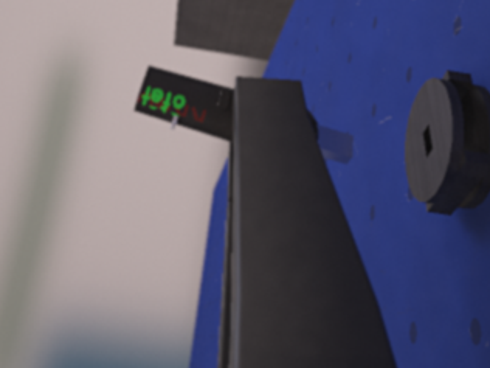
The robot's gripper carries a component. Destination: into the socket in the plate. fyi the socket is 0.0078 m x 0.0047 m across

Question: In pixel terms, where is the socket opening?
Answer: [427, 140]
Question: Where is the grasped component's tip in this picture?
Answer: [350, 149]
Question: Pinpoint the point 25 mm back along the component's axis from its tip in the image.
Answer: [260, 123]
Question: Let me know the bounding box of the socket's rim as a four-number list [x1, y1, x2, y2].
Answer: [422, 123, 433, 158]
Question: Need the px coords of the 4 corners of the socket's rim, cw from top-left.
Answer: [428, 123], [433, 148], [426, 158], [422, 133]
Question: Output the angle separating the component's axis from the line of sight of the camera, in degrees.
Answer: 73
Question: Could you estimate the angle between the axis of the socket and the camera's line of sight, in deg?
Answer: 69
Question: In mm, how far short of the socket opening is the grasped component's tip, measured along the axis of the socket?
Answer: 19.6 mm
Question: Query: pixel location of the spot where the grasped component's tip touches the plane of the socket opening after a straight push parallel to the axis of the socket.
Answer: [422, 161]
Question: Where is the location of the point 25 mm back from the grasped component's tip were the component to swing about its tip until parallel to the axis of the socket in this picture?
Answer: [257, 135]
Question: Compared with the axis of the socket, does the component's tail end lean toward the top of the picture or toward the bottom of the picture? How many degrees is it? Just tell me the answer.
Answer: 7 deg up
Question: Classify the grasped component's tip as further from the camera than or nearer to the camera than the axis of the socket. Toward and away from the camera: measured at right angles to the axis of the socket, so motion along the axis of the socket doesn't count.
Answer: further
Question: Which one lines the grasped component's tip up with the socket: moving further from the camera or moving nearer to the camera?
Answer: nearer
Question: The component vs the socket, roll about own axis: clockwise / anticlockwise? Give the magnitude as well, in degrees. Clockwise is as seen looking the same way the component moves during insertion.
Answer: Hard to tell from this view: somewhere between 18 deg clockwise and 10 deg anticlockwise. I'd look again from closer, or from another side.
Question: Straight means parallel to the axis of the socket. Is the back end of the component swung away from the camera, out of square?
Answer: No
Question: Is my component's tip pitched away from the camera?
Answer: Yes.
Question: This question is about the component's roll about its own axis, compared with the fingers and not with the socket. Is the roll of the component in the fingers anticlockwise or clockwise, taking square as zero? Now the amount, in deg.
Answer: Hard to tell from this view: somewhere between 38 deg clockwise and 10 deg clockwise. A closer look or another angle would help.
